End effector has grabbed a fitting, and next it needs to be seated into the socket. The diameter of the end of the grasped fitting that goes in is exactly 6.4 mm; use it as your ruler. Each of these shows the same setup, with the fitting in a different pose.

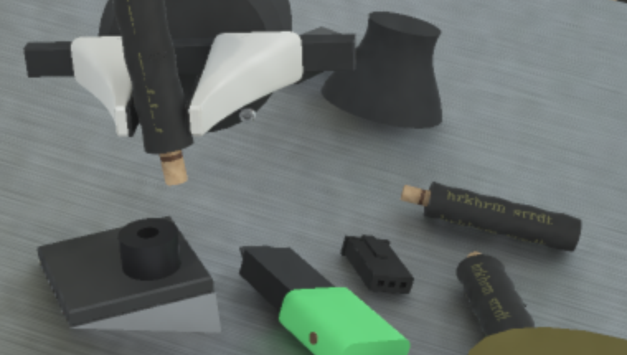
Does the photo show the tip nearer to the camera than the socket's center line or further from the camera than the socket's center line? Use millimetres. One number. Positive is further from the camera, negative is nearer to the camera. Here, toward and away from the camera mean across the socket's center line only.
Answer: -21.2
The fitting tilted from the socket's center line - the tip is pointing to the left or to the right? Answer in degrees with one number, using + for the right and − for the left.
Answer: 6.1
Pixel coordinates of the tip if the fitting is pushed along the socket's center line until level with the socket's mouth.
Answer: (185, 264)
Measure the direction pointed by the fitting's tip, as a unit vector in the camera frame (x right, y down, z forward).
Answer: [0.22, 0.93, 0.30]

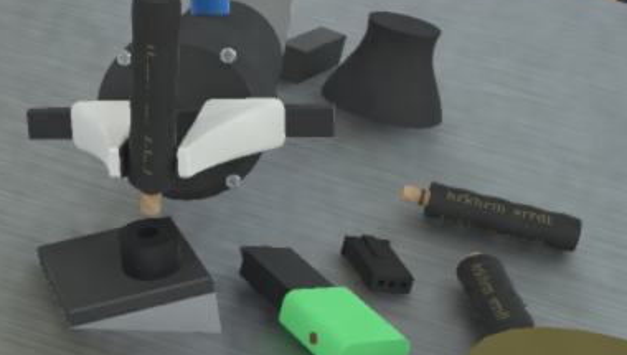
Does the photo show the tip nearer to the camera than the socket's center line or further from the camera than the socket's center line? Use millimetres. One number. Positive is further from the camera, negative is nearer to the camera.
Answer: 2.7
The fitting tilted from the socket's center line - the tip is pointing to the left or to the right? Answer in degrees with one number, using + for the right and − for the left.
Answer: -7.1
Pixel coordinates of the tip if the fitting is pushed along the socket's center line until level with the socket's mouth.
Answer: (152, 227)
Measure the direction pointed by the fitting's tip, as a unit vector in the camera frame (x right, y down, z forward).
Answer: [-0.01, 0.83, 0.56]

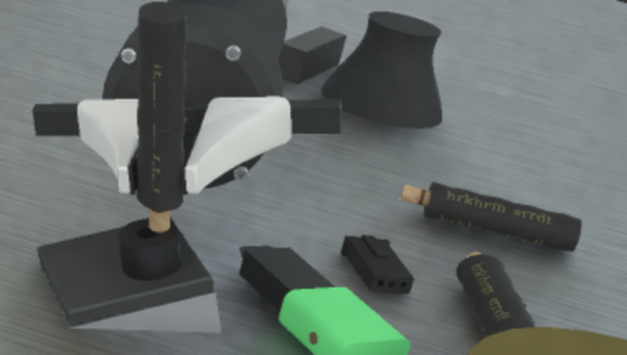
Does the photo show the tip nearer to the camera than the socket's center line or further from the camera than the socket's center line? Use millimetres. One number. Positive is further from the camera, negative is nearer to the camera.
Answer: 2.0
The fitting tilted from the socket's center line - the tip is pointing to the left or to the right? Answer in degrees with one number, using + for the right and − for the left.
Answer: -6.0
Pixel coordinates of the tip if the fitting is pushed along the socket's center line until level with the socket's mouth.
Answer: (159, 228)
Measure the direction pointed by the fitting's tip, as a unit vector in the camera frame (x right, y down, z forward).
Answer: [0.01, 0.83, 0.56]

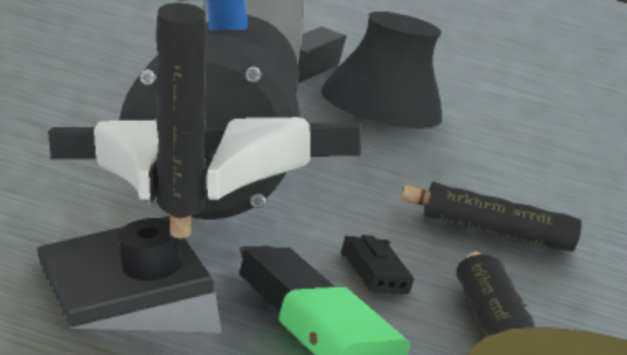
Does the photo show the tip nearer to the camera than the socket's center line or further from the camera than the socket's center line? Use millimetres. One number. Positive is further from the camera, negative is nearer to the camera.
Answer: -5.3
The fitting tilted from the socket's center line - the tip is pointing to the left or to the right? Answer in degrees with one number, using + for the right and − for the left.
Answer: -5.2
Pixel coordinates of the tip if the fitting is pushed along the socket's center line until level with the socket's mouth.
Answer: (181, 237)
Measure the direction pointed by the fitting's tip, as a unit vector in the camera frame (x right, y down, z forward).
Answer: [0.02, 0.85, 0.53]

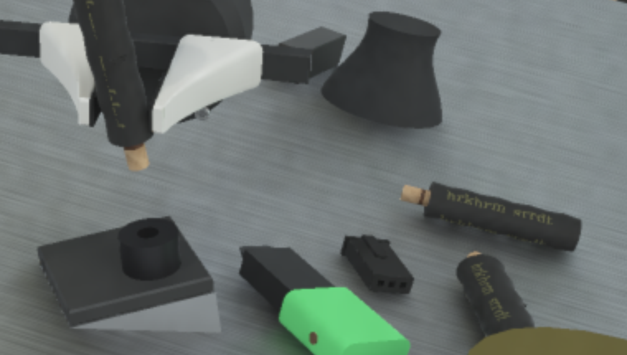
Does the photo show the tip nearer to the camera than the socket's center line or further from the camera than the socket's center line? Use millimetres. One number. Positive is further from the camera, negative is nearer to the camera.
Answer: 1.8
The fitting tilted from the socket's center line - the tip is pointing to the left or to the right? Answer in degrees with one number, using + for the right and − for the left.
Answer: 6.9
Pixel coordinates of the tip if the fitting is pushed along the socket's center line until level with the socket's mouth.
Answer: (146, 230)
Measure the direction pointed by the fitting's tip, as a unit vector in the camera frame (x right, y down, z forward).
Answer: [0.23, 0.84, 0.49]

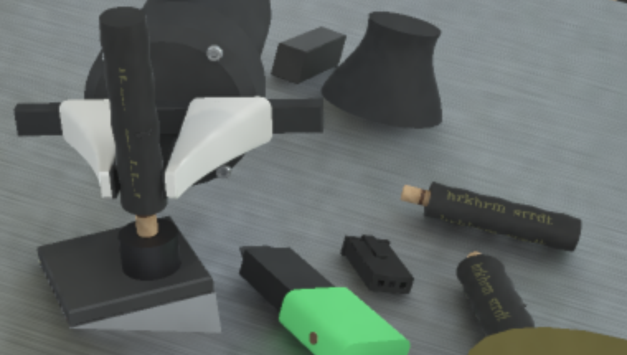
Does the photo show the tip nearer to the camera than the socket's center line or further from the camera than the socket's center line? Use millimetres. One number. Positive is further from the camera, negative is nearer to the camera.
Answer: 0.0
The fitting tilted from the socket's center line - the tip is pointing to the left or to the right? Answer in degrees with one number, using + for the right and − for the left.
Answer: 0.2
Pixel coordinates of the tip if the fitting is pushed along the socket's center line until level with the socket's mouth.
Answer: (147, 232)
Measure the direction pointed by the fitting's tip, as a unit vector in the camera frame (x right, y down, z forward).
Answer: [0.12, 0.84, 0.53]

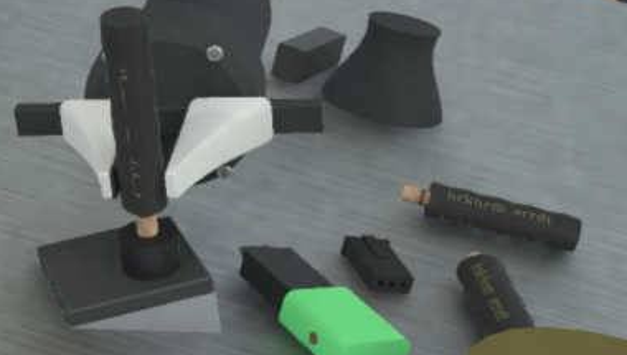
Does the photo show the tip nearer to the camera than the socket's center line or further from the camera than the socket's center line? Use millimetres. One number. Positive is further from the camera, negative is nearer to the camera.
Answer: 0.0
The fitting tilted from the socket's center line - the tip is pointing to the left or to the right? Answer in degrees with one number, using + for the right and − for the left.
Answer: 0.0
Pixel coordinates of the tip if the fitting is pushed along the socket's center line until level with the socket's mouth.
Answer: (147, 232)
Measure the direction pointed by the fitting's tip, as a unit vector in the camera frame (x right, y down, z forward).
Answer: [0.11, 0.84, 0.53]

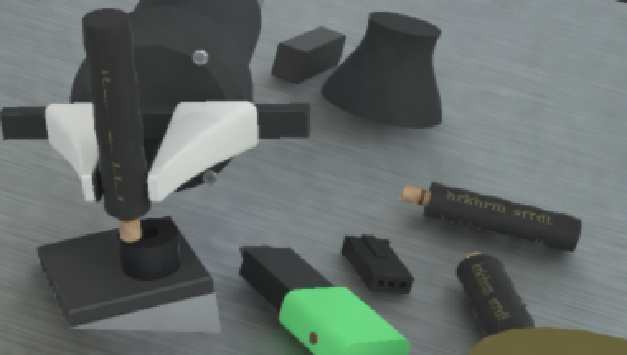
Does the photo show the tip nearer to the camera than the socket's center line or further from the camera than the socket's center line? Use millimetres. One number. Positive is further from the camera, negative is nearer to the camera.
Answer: -3.1
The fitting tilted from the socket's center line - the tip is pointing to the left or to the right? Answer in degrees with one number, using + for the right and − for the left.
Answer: -0.3
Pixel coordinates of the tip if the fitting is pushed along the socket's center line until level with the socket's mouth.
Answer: (131, 239)
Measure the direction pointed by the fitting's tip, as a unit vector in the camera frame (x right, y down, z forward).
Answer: [0.11, 0.85, 0.51]
